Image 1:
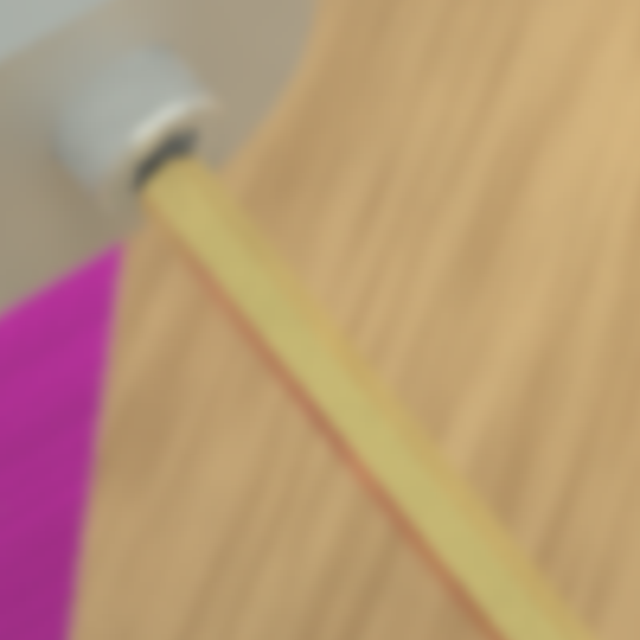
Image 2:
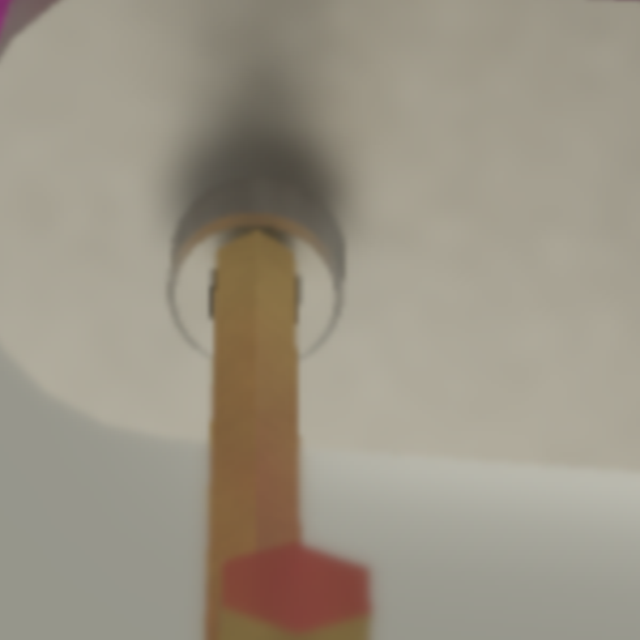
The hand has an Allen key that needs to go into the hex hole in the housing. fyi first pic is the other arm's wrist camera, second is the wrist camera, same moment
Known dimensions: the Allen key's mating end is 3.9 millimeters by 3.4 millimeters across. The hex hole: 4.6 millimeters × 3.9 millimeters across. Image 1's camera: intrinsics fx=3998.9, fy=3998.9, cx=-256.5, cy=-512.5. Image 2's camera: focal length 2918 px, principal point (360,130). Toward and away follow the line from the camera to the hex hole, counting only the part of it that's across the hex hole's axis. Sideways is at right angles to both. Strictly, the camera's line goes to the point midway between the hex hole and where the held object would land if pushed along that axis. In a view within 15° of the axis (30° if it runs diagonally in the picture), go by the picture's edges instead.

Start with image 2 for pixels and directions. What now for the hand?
Tilt the Allen key's tail end 3° left, pivoting on its tip. Shift the Allen key 0.001 m away from the camera. Then slide it straight in.
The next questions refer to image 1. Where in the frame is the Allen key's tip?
(166,179)
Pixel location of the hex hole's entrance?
(165,160)
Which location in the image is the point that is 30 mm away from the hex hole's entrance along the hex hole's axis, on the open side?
(578,623)
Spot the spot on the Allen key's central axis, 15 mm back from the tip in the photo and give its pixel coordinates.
(351,407)
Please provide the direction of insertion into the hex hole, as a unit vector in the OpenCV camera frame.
[-0.56, -0.60, 0.57]
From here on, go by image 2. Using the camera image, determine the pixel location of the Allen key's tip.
(254,268)
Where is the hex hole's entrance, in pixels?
(254,297)
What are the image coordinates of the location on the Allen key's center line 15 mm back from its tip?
(253,439)
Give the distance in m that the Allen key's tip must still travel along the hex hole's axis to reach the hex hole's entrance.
0.000 m
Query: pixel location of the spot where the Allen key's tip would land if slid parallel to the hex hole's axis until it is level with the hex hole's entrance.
(255,266)
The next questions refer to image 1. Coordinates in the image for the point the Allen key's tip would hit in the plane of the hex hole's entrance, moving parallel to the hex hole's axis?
(163,176)
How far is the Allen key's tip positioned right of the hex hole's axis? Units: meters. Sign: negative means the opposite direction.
-0.001
